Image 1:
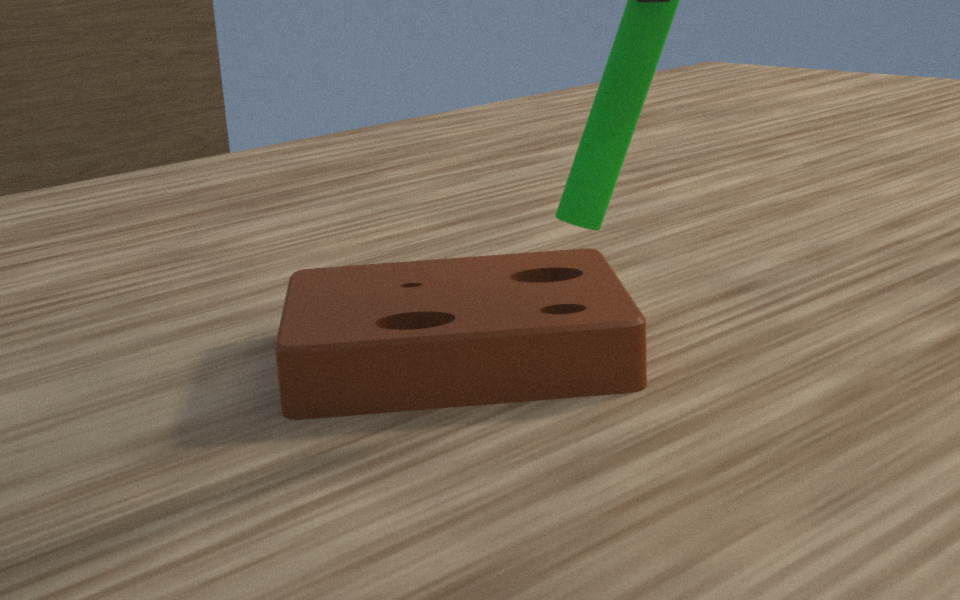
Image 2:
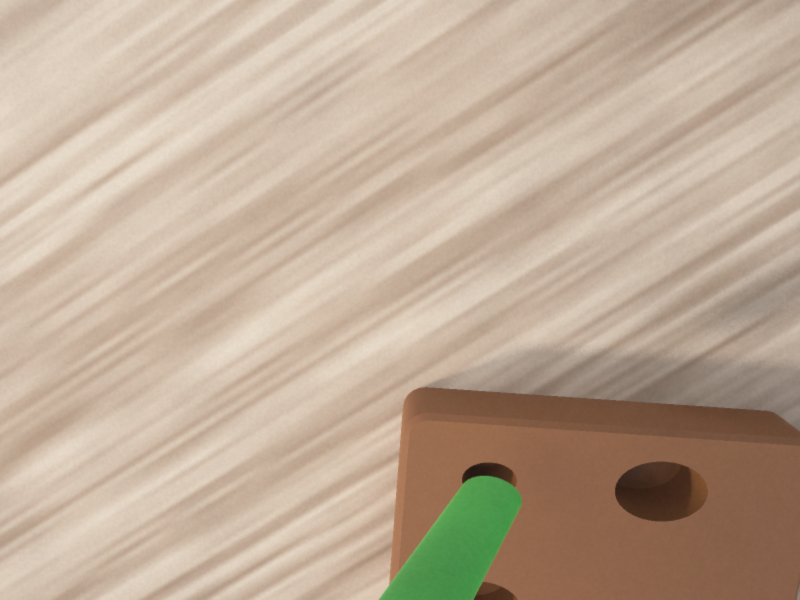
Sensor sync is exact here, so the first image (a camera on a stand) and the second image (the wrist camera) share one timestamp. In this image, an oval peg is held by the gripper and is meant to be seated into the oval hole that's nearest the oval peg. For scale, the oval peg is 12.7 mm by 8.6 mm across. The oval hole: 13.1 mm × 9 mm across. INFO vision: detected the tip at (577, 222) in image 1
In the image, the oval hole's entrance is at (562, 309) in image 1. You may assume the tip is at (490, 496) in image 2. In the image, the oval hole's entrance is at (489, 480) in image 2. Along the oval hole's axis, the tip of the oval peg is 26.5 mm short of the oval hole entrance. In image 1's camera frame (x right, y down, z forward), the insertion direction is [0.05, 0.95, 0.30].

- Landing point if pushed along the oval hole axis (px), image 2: (477, 445)
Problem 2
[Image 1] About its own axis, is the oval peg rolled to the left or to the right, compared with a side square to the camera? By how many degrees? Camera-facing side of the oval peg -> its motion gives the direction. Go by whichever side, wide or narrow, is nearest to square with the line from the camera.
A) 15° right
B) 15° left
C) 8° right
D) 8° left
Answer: A
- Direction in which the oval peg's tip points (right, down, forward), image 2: [0.34, -0.14, 0.93]
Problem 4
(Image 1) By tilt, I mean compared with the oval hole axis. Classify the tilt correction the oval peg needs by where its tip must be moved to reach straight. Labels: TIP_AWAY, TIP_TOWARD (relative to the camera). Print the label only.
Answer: TIP_AWAY
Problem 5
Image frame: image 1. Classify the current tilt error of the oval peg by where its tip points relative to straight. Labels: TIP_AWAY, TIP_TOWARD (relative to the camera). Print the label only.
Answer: TIP_TOWARD
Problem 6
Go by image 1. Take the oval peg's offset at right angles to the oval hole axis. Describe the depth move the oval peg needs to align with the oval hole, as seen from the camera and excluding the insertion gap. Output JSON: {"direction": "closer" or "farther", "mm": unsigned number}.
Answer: {"direction": "farther", "mm": 7.9}
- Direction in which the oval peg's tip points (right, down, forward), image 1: [-0.30, 0.91, 0.28]
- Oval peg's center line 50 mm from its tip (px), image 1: (640, 39)
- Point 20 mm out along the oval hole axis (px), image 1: (560, 239)
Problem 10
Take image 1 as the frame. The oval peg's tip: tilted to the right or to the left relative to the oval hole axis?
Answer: Left
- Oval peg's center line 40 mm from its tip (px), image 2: (429, 595)
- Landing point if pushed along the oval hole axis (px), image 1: (580, 317)
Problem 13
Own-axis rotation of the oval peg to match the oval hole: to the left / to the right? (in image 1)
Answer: Left
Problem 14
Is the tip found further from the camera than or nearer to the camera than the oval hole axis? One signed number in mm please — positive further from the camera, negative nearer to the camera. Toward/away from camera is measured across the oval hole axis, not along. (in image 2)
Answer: -9.2
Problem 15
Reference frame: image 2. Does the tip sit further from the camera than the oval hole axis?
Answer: No
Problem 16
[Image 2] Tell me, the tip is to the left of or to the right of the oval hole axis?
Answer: Left
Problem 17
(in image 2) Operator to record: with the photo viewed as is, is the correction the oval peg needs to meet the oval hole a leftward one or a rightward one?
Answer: Rightward
